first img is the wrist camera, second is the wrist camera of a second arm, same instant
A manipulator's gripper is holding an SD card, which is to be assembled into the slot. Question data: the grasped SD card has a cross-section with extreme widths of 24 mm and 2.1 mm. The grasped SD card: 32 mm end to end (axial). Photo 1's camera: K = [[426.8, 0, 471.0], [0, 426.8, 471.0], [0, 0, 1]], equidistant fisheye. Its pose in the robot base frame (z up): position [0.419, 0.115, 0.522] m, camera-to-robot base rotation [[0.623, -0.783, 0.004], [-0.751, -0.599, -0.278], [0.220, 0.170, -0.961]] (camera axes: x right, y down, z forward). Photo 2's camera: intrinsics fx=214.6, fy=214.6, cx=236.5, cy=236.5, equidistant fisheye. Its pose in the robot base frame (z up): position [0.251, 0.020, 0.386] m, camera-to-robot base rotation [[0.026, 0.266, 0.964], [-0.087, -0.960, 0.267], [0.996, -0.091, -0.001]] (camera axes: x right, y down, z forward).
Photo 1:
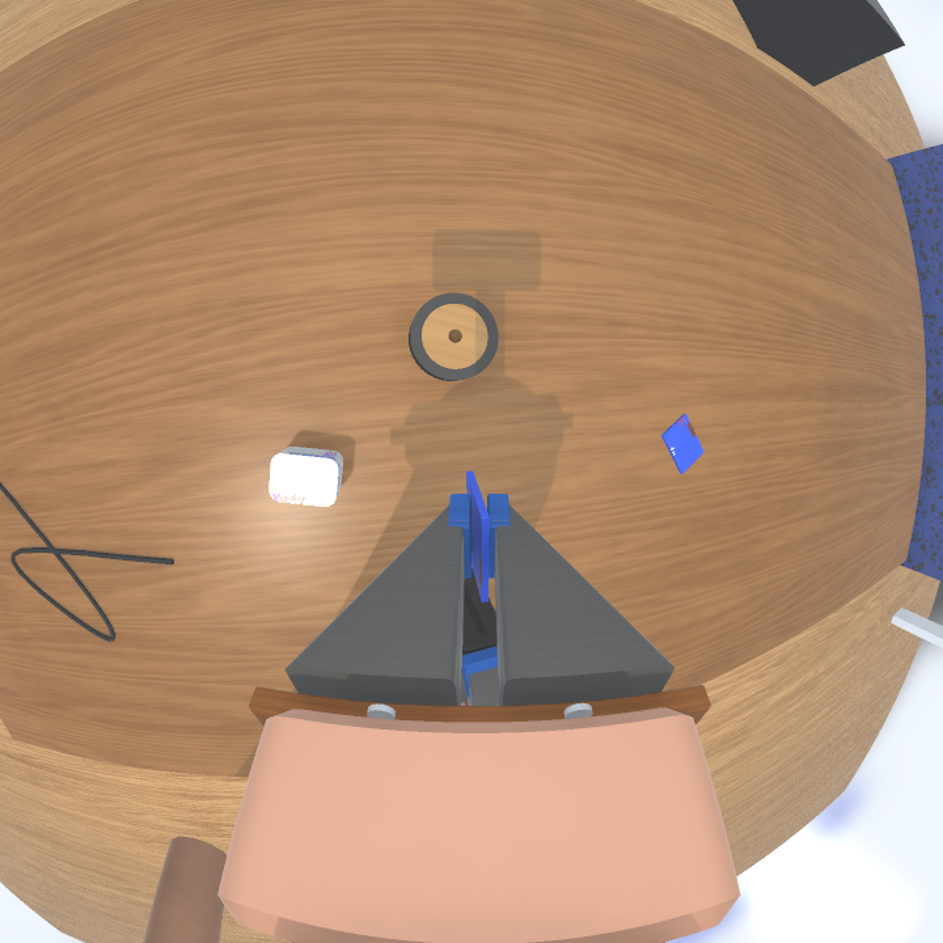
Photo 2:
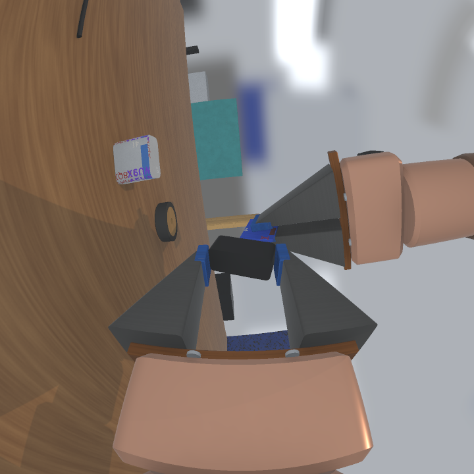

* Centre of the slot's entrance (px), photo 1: (471, 607)
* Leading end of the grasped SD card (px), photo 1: (477, 575)
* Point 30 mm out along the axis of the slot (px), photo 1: (468, 541)
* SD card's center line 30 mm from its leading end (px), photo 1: (477, 498)
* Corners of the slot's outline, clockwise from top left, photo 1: (457, 583), (464, 582), (486, 632), (478, 634)
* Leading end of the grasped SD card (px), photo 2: (255, 240)
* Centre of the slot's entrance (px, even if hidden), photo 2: (249, 249)
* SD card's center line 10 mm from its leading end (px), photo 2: (258, 233)
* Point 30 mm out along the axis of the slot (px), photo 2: (259, 227)
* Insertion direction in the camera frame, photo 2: [-0.30, 0.51, -0.81]
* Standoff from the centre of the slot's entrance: 16 mm
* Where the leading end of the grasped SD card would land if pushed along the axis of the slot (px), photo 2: (250, 252)
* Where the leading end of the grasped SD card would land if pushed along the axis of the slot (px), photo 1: (478, 606)
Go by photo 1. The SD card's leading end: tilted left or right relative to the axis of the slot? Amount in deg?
Left, 1 degree
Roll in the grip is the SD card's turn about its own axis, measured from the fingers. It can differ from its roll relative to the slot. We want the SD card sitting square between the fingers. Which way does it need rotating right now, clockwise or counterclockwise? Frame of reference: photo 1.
It needs rotating clockwise, by 11°.
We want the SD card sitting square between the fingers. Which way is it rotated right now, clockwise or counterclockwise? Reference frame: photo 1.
Right now it's rotated counterclockwise, by 11°.
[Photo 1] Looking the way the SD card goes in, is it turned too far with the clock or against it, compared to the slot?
With it
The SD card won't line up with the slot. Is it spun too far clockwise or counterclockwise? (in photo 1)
It's spun 7° too far clockwise.
